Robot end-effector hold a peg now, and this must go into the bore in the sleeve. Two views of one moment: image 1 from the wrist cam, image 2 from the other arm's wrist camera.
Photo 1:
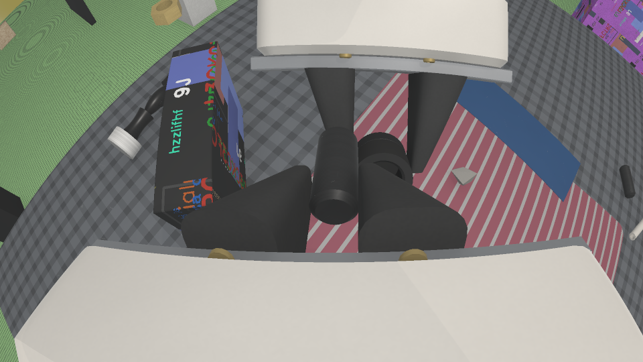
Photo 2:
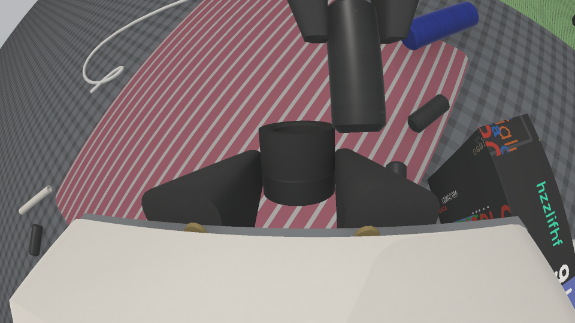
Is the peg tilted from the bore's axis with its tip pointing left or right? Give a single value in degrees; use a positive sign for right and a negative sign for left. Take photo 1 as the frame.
0
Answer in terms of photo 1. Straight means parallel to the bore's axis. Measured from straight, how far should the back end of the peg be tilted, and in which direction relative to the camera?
12°, toward the camera
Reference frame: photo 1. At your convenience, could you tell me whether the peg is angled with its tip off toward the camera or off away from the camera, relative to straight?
Toward
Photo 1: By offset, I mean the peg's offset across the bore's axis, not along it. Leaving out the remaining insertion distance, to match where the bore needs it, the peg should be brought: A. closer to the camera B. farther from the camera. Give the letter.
B
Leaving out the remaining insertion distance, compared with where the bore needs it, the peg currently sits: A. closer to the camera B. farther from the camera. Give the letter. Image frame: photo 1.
A
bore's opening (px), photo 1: (382, 181)
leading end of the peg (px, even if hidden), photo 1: (338, 140)
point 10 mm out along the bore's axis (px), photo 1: (384, 193)
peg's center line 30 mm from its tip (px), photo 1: (335, 193)
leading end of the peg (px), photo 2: (359, 132)
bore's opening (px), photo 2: (296, 126)
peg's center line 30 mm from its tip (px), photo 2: (352, 29)
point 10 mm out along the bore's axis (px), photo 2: (295, 97)
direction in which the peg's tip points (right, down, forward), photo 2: [0.05, 0.99, 0.09]
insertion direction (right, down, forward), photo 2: [0.05, 0.95, 0.29]
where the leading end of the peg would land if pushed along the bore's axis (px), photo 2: (359, 136)
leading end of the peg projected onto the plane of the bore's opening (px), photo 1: (338, 139)
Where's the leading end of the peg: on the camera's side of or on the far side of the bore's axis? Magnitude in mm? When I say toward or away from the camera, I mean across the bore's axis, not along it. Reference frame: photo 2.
camera's side, 18.0 mm
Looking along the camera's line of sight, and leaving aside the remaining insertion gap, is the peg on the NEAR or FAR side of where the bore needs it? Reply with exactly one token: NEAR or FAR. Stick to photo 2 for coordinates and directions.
NEAR
